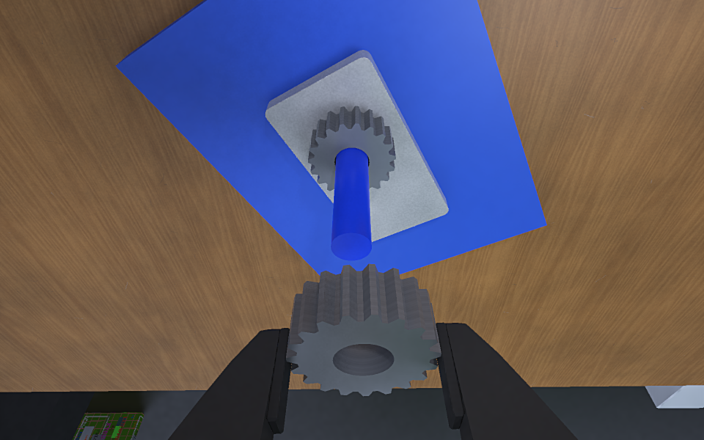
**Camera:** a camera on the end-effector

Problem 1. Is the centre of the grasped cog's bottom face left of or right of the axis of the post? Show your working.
Leading end at (362, 310), post at (351, 247)
Gap along the axis ≈ 25.8 mm
Pushed straight on, it lands at (360, 234)
Its miss has a component of 9.4 px right
Scale that way ≈ 3.39 px/mm
Offset = 9.4 / 3.39 = 2.8 mm
Final answer: Right
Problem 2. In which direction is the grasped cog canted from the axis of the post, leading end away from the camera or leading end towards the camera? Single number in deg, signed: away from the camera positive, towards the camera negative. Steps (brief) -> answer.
Leading end at (362, 310)
10 mm back along its center line: (363, 348)
If it were straight, that would be at (362, 349)
The difference has a component of 0.9 px towards the camera
At about 2.26 px/mm, that's 0.9 / 2.26 = 0.4 mm
Its rear end leans asin(0.4 / 10) = 2° that way, so its leading end points away from the camera
Final answer: 2
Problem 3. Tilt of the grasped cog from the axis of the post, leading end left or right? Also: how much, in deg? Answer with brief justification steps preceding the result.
Leading end at (362, 310)
10 mm back along its center line: (363, 348)
If it were straight, that would be at (362, 349)
The difference has a component of 0.4 px right
At about 4.49 px/mm, that's 0.4 / 4.49 = 0.1 mm
Its rear end leans asin(0.1 / 10) = 1° that way, so its leading end points left
Final answer: Left, 1 degree
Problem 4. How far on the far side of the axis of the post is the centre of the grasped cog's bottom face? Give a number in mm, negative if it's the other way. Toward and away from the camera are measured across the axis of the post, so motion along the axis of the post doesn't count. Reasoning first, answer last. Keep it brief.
Leading end at (362, 310), post at (351, 247)
Gap along the axis ≈ 25.8 mm
Pushed straight on, it lands at (360, 234)
Its miss has a component of 13.0 px towards the camera
Scale that way ≈ 2.34 px/mm
Offset = 13.0 / 2.34 = 5.6 mm
Final answer: -5.6
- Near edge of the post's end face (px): (351, 232)
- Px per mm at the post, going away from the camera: 2.3
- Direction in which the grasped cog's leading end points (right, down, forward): [-0.01, -0.65, 0.76]
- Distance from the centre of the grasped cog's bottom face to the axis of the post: 6.2 mm
